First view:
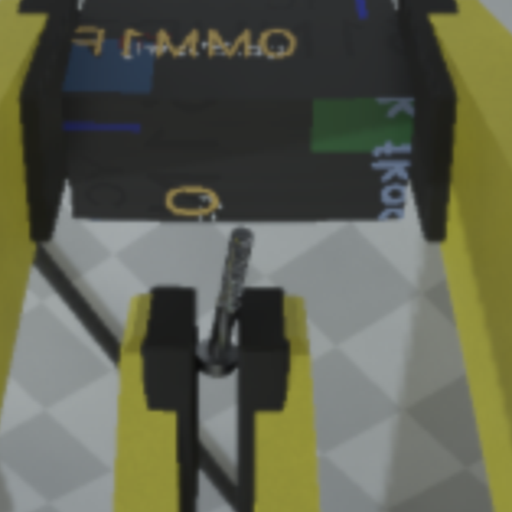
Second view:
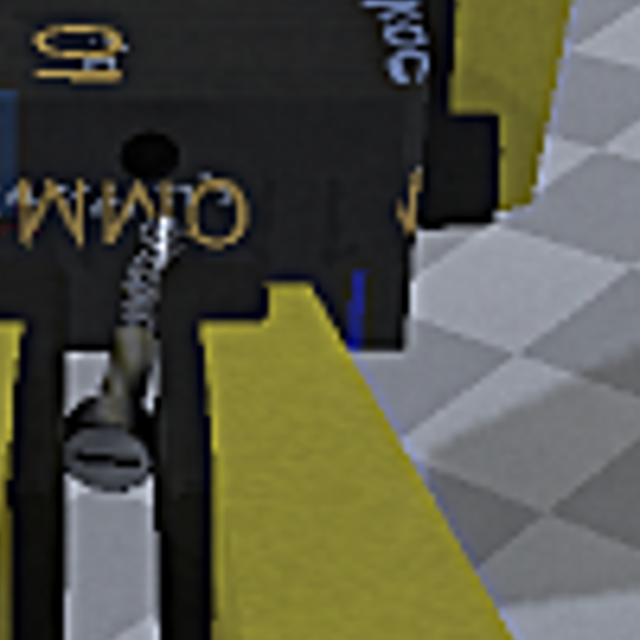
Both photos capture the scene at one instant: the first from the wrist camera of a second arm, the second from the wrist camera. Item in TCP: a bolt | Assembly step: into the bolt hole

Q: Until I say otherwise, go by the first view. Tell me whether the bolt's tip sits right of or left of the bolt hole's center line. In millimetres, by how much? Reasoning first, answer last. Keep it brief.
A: Tip at [242, 233], bolt hole at [236, 197]
Gap along the axis ≈ 7.0 mm
Pushed straight in, it lands at [242, 190]
Its miss has a component of 6.6 px right
Scale that way ≈ 8.32 px/mm
Offset = 6.6 / 8.32 = 0.8 mm
=> 0.8 mm right

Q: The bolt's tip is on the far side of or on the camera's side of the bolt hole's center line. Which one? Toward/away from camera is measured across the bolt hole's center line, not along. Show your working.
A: The first view: tip at [242, 233], bolt hole at [236, 197]
The second view: tip at [162, 232], bolt hole at [149, 156]
Let g be the gap along the axis, d the offset away from the first view's camera, and s the offset to the right in the first view
s ≈ 0.8 mm
In the first view it looks 4.6 mm out along the axis: 0.77 g - 0.64 d = 4.6
In the second view it looks 5.1 mm out along the axis: 0.58 g + 0.81 d + 0.02 s = 5.1
Solving: g = 7.0 mm, d = 1.3 mm
=> far side

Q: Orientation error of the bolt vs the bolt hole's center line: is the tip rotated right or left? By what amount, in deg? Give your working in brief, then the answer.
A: Tip at [242, 233]
20 mm back along its center line: [218, 345]
If it were straight, that would be at [242, 342]
The difference has a component of 23.5 px left
At about 7.53 px/mm, that's 23.5 / 7.53 = 3.1 mm
Its back end leans asin(3.1 / 20) = 9° that way, so its tip points right
=> 9° right
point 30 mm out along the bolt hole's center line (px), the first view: [236, 363]
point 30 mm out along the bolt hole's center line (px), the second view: [156, 448]
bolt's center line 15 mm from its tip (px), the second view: [129, 368]
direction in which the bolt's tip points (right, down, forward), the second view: [0.15, -0.40, 0.91]
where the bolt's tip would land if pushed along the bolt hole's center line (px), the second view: [161, 171]

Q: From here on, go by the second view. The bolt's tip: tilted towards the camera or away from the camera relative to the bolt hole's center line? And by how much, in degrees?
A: 2° away
